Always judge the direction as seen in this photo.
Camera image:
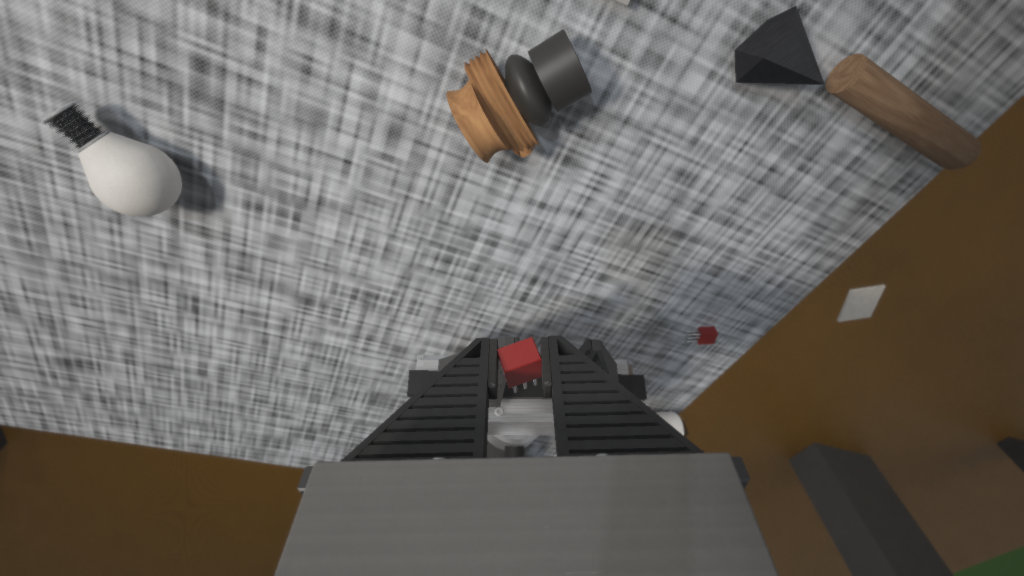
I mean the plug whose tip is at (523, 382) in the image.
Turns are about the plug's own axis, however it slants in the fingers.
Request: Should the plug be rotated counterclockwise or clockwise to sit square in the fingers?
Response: clockwise
